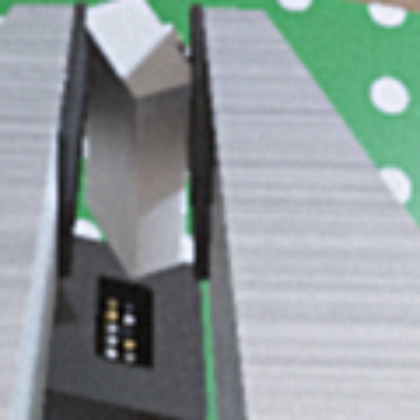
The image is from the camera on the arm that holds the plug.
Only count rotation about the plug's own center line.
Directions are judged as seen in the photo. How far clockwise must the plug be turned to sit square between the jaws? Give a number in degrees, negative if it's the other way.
25

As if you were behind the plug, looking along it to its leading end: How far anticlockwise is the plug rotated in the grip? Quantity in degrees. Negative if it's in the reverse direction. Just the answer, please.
25

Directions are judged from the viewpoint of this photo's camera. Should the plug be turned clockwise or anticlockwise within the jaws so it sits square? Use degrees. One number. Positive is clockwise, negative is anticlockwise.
25

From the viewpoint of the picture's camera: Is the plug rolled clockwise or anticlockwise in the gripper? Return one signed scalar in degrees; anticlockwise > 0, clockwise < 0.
25
